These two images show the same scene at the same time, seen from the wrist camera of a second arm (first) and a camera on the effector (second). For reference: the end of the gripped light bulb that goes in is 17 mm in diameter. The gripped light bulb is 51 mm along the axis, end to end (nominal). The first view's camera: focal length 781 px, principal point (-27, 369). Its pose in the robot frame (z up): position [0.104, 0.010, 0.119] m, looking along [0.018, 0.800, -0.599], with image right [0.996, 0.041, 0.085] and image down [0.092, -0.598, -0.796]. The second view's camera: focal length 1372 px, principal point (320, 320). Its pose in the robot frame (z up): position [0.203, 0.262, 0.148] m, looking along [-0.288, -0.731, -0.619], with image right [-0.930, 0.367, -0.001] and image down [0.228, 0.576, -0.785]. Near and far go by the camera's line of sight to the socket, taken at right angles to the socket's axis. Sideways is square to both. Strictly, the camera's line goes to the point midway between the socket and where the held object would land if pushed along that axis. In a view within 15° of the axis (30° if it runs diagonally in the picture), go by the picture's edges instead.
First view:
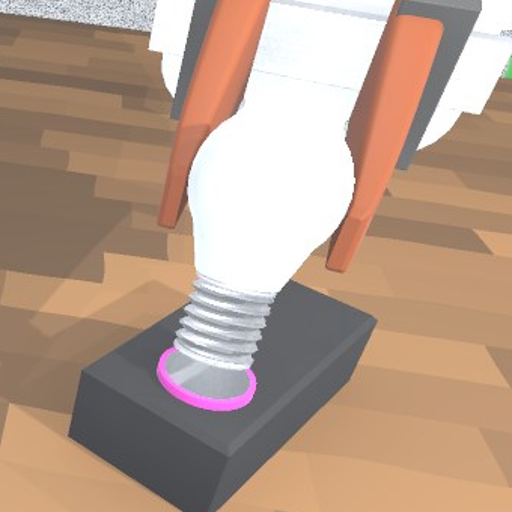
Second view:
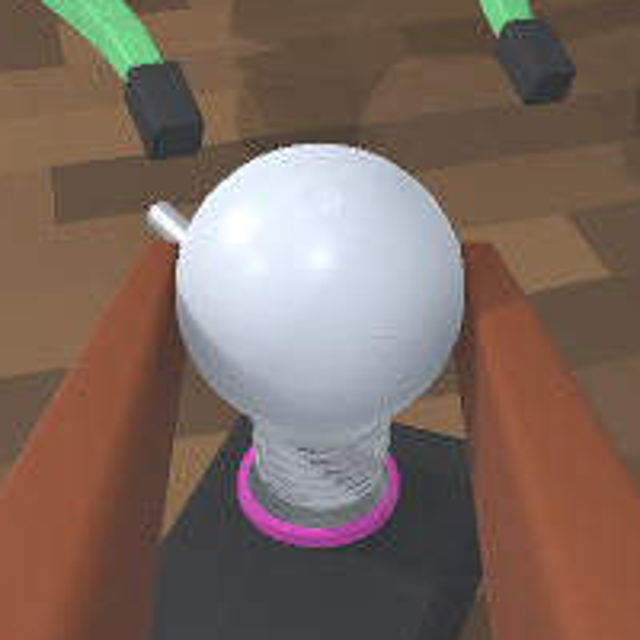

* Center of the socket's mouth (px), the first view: (207, 372)
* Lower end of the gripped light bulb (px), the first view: (211, 355)
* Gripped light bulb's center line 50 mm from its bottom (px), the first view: (292, 112)
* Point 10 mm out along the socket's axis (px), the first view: (220, 333)
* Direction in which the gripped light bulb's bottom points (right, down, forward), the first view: [-0.20, 0.92, 0.34]
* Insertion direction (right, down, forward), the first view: [-0.08, 0.80, 0.60]
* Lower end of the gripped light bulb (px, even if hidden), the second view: (320, 454)
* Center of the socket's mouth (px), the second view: (318, 476)
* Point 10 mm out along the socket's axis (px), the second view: (318, 418)
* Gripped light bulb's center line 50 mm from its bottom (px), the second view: (319, 205)
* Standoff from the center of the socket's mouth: 4 mm
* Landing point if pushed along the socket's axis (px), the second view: (320, 477)
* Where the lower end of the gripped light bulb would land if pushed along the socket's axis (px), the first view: (205, 371)
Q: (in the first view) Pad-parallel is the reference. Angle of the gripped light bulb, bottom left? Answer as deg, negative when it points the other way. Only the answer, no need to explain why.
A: 0
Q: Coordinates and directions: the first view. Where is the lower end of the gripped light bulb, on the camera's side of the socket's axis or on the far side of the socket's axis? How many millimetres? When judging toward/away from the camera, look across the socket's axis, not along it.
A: 0 mm
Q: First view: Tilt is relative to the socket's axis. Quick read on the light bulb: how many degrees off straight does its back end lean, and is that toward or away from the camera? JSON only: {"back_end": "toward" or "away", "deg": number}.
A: {"back_end": "away", "deg": 18}
